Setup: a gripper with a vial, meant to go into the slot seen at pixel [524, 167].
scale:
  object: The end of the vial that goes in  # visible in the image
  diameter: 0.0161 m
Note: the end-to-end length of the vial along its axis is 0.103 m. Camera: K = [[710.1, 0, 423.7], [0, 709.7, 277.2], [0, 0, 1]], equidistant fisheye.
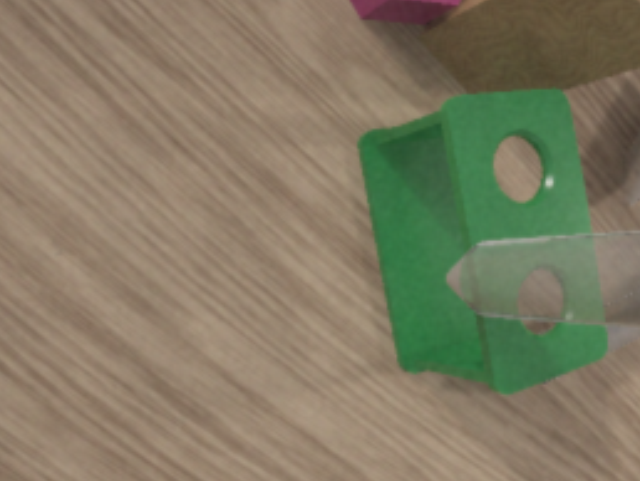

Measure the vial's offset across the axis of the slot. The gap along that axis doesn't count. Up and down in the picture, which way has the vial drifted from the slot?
Down

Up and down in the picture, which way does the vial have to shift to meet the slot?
Up

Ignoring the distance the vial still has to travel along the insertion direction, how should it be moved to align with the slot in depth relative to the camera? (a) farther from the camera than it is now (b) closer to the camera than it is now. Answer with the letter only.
a
